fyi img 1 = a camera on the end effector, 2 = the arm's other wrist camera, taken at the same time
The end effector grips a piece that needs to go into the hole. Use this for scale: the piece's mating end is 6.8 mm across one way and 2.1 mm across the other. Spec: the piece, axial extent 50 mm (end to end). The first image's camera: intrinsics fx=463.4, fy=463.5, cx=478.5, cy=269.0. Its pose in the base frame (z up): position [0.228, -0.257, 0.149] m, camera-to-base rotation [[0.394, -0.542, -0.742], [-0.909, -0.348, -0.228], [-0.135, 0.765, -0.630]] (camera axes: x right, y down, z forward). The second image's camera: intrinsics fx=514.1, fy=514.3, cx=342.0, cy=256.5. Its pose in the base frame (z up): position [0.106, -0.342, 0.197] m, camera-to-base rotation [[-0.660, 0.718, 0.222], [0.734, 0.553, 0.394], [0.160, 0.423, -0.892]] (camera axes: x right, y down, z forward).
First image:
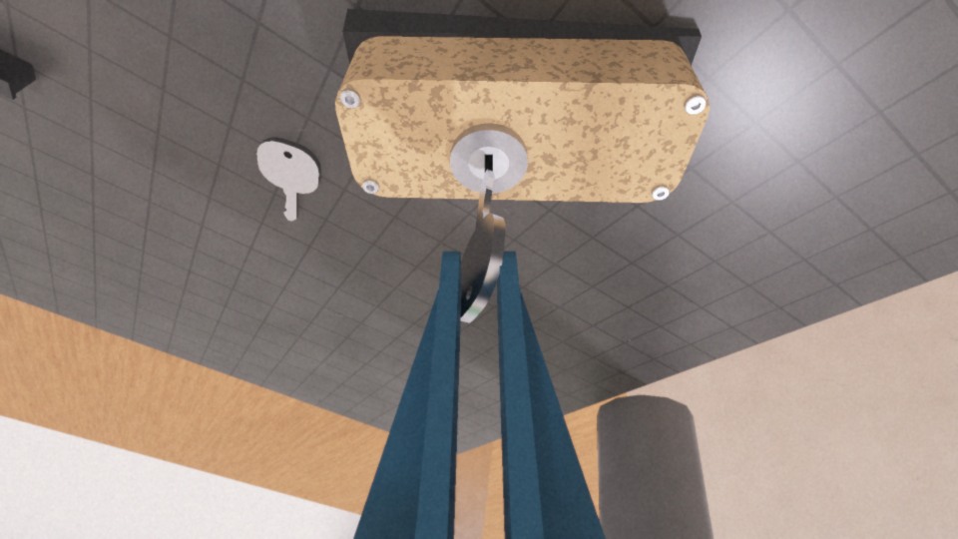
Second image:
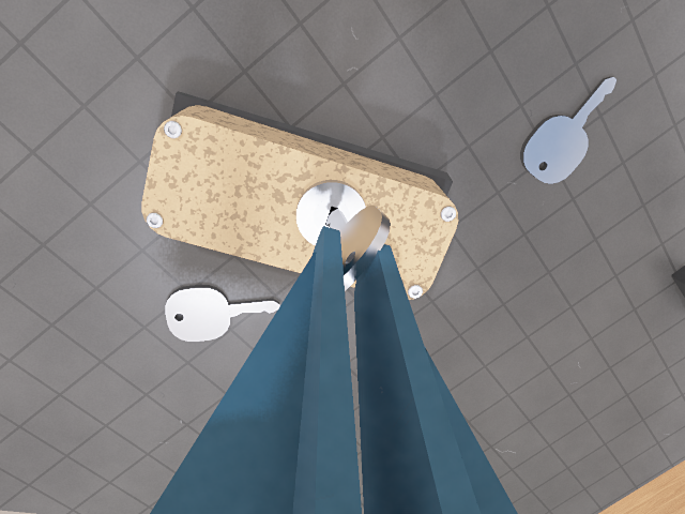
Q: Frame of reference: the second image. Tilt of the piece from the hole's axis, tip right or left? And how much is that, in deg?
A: Left, 5°
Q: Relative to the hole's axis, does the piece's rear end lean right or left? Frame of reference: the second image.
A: Right
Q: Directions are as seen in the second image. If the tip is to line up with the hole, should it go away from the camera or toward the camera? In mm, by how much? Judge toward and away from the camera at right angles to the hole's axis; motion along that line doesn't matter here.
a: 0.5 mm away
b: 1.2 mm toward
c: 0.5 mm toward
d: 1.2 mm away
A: d
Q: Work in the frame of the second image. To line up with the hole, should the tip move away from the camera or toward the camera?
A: Away
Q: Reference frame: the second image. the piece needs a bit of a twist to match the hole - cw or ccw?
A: ccw
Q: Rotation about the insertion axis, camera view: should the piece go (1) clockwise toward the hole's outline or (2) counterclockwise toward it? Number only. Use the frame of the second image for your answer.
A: 2
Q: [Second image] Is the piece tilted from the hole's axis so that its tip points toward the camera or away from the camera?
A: Away
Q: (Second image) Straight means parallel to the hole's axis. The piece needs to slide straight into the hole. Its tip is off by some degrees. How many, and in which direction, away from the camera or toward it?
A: 3 degrees, away from the camera.
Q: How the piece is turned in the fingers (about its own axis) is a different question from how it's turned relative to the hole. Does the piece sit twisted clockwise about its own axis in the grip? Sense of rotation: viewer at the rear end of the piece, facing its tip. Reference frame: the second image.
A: Yes
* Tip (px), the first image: (488, 172)
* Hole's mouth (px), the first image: (488, 163)
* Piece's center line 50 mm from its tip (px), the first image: (472, 311)
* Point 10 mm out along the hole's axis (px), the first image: (488, 184)
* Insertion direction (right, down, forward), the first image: [0.03, -0.77, 0.64]
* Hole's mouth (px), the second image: (331, 216)
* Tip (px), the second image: (332, 215)
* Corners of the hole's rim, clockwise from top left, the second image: (331, 205), (338, 208), (332, 227), (324, 225)
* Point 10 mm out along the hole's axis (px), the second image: (332, 226)
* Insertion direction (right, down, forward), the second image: [-0.06, -0.40, 0.92]
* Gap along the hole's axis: 2.7 mm
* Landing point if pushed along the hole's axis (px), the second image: (332, 213)
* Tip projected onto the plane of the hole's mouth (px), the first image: (489, 167)
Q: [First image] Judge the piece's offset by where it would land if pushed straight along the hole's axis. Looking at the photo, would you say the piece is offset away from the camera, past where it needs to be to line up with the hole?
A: Yes
